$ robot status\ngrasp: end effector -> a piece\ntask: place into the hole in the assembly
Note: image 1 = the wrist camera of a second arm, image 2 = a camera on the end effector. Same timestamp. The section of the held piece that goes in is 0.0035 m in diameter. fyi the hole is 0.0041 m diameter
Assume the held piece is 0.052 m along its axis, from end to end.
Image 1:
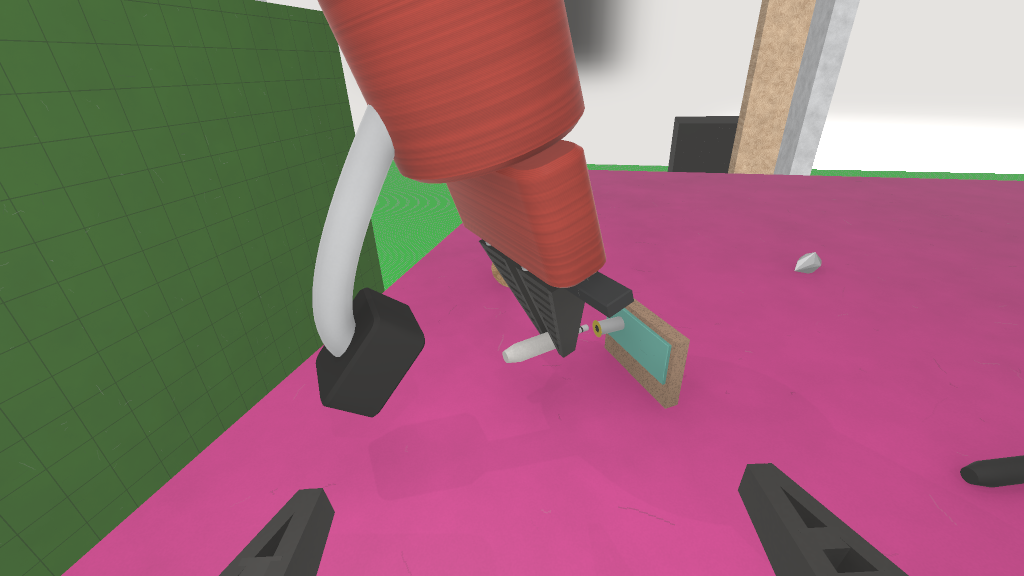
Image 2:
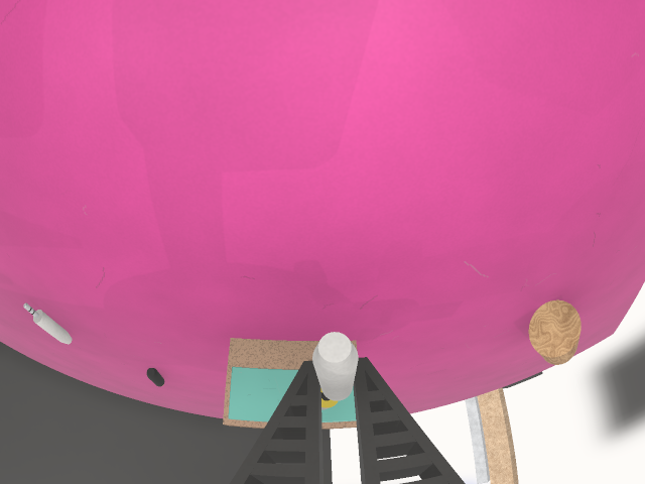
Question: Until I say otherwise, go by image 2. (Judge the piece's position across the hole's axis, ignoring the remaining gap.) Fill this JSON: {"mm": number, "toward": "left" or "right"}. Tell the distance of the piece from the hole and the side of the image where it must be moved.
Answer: {"mm": 3, "toward": "left"}

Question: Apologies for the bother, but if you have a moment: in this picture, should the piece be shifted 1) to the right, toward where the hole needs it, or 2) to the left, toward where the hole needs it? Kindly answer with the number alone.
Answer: 2

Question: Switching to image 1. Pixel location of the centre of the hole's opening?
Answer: (597, 328)

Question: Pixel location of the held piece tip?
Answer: (587, 327)

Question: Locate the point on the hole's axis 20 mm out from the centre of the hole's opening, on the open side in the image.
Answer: (564, 336)

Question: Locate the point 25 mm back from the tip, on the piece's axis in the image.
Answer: (549, 340)

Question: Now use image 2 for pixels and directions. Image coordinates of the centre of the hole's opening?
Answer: (326, 395)

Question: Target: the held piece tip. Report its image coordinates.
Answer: (337, 393)

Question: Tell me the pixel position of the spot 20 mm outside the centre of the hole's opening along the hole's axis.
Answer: (333, 385)

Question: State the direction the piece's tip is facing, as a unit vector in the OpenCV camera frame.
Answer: [0.06, 0.65, 0.76]

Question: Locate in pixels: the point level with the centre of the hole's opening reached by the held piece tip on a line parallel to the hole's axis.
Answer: (335, 395)

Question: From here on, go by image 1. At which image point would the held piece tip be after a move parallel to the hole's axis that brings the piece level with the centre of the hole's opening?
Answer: (593, 325)

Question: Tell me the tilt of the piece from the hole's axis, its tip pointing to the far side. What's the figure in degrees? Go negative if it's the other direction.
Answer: 6

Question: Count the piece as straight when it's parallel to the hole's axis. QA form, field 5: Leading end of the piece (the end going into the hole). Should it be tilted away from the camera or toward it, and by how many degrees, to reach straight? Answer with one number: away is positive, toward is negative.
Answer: -6°

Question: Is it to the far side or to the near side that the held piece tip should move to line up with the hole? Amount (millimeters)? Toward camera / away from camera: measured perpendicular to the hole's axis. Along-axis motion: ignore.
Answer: 3 mm to the near side

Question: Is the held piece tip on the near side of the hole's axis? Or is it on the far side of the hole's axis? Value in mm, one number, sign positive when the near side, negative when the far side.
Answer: -3
